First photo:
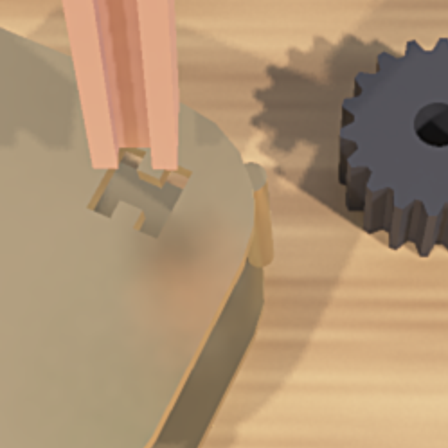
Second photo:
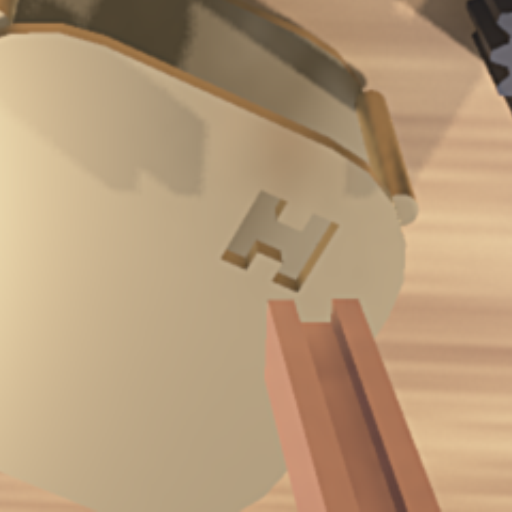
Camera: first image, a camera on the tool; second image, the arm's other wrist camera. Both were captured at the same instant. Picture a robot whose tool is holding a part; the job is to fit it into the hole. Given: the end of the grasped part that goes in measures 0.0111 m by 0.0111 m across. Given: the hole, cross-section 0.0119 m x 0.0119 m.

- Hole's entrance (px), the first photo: (139, 189)
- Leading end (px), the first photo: (136, 132)
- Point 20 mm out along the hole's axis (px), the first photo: (120, 130)
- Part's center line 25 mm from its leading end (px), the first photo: (124, 25)
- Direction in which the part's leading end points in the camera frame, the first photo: [-0.04, 0.36, 0.93]
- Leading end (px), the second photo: (311, 339)
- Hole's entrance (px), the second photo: (279, 242)
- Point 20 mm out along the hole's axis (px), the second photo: (290, 326)
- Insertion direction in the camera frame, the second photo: [0.04, -0.37, 0.93]
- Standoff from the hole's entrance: 21 mm
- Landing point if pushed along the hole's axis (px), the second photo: (297, 248)
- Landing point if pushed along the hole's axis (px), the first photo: (155, 195)

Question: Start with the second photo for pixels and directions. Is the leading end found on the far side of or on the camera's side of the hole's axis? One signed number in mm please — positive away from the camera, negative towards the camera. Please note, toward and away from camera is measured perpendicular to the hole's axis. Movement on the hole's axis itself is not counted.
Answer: +1

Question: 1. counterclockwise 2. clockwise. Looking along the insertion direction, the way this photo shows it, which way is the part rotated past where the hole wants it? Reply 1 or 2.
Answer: 1

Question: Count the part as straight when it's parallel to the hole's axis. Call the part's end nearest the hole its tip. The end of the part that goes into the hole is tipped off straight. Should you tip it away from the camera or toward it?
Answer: toward

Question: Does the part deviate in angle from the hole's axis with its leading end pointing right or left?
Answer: Left

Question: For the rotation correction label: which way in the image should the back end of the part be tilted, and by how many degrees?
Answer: Left, 5°
